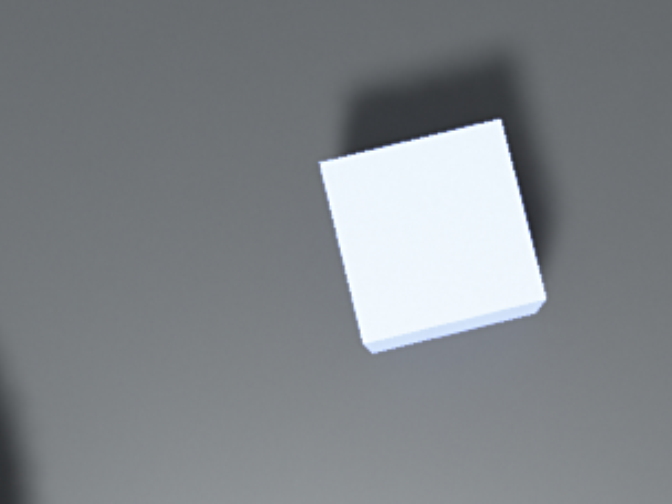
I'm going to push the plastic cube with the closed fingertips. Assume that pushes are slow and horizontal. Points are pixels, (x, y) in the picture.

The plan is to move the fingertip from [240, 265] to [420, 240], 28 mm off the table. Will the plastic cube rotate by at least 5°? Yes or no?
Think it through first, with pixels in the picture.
In the picture, it goes mostly right.
The center of mass is at [433, 242]. Projected to the push's height, it's at [432, 237].
The push's line passes through the center of mass.
Pushing right, through the center of mass, slides it with almost no turn.
Answer: No
